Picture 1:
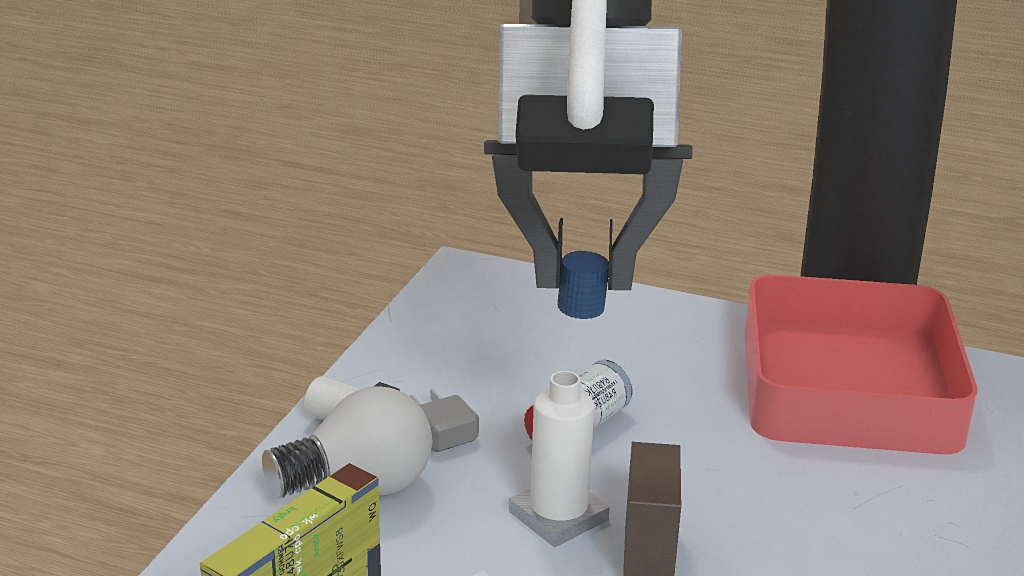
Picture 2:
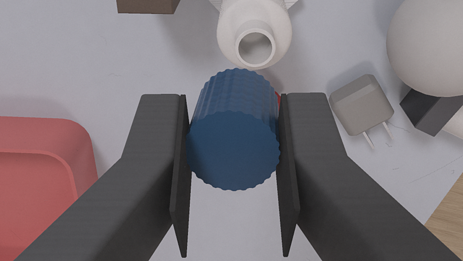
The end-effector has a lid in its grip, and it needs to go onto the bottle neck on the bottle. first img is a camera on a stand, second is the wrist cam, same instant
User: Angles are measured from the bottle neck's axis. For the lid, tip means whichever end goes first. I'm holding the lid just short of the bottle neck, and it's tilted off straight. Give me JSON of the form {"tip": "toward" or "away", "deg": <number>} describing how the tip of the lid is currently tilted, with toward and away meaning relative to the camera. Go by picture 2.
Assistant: {"tip": "away", "deg": 2}
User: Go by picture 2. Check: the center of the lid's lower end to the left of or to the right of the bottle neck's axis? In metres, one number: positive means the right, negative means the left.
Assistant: -0.006
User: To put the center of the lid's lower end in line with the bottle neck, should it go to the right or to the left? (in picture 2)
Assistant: right
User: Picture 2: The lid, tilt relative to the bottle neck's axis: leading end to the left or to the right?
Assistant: right
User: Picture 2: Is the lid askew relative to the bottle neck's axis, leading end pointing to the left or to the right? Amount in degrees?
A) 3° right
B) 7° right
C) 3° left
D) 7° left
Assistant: A
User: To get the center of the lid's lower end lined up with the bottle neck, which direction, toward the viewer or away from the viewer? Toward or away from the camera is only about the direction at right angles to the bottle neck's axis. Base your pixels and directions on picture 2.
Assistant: toward
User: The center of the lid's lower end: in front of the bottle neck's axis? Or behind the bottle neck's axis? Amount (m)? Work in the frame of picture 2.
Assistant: behind, 0.001 m
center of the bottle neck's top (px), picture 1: [565, 378]
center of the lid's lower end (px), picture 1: [580, 306]
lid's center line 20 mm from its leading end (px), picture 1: [585, 269]
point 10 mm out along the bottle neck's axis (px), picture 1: [566, 361]
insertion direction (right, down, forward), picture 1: [-0.02, 0.88, 0.48]
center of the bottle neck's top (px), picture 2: [255, 48]
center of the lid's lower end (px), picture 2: [238, 105]
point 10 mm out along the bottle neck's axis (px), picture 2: [255, 59]
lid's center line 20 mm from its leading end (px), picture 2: [232, 143]
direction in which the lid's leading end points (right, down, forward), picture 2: [0.08, -0.50, 0.86]
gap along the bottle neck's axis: 0.040 m
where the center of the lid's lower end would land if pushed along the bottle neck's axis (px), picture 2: [239, 51]
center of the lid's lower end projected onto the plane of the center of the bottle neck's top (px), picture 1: [577, 378]
